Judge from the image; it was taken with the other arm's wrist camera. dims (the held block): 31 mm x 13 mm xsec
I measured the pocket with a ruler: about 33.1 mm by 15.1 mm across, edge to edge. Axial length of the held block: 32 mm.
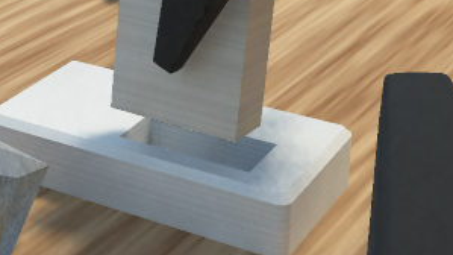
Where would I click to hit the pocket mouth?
(197, 140)
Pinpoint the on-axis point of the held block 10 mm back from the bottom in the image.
(188, 74)
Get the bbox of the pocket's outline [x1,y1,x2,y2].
[119, 112, 277, 172]
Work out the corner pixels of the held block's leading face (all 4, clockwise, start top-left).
(110, 107), (139, 93), (260, 126), (235, 143)
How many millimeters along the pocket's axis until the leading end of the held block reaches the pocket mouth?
8.9 mm
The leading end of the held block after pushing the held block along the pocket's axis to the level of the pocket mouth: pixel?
(184, 153)
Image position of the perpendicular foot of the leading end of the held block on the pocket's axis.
(198, 105)
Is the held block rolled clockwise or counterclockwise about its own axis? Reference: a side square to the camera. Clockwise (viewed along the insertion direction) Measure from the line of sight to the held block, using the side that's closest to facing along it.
clockwise
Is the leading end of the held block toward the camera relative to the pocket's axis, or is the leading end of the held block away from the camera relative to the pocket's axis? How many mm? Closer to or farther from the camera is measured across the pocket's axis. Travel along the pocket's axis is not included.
toward, 6.3 mm
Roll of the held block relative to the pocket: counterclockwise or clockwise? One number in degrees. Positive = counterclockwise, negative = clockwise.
0
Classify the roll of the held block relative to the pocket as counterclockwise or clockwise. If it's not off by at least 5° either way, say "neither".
neither
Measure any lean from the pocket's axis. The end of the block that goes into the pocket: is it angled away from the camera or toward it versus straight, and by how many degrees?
Toward the camera, 6°
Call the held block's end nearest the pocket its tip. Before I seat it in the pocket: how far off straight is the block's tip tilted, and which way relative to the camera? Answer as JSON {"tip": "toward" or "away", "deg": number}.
{"tip": "toward", "deg": 6}
